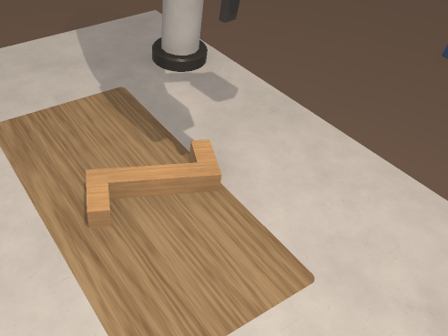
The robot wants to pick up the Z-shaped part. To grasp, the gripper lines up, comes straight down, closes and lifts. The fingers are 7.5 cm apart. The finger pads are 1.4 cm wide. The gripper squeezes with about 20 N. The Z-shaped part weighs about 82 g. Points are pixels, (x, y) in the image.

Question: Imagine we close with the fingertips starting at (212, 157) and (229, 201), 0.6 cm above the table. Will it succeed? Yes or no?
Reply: No
